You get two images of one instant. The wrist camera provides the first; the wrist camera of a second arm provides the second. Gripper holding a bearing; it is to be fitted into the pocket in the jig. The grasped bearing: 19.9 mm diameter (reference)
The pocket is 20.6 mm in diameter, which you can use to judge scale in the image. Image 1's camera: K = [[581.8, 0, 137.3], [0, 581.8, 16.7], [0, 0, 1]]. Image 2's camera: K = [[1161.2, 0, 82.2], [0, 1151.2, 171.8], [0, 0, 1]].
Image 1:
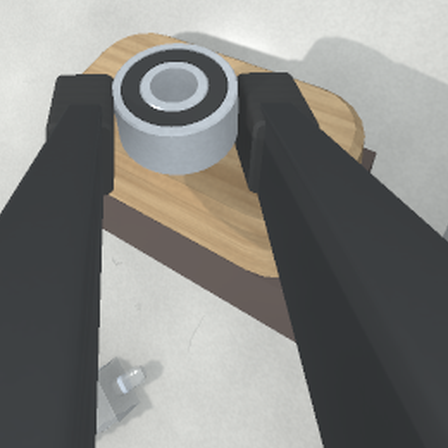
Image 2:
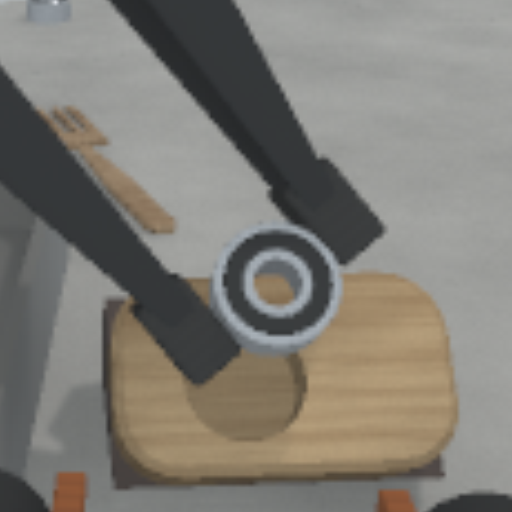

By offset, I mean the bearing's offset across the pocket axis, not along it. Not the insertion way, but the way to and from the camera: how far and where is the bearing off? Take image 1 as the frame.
7.6 mm too close to the camera

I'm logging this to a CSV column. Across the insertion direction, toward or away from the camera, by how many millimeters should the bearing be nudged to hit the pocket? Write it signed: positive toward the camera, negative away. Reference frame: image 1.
-7.6

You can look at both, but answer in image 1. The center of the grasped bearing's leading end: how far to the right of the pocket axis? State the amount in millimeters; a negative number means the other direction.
-10.0

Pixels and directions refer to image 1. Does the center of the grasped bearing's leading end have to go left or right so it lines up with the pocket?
right

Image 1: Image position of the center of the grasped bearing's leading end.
[177, 124]

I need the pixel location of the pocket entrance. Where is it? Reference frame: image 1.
[234, 118]

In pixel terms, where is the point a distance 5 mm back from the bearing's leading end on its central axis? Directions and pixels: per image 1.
[175, 104]

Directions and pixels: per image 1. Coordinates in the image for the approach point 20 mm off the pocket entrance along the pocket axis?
[228, 38]

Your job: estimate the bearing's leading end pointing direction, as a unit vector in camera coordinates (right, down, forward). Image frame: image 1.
[0.11, 0.77, 0.63]

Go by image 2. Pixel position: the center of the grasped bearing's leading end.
[269, 295]

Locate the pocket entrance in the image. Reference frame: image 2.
[245, 379]

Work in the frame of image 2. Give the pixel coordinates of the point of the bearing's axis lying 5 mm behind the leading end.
[273, 288]

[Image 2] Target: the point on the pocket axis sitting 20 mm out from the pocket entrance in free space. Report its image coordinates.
[264, 355]

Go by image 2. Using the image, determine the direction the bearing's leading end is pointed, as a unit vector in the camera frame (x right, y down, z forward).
[0.02, 0.32, 0.95]

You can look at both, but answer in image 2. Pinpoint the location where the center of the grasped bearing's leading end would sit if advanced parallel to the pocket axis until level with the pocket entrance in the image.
[260, 308]

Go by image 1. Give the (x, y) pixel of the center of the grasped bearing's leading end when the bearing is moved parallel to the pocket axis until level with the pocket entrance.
[183, 157]

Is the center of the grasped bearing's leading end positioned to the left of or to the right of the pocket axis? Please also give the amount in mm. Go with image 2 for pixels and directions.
3.3 mm right

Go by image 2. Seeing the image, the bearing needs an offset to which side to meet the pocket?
The left

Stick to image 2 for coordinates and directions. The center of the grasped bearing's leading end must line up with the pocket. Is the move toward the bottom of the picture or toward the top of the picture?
down
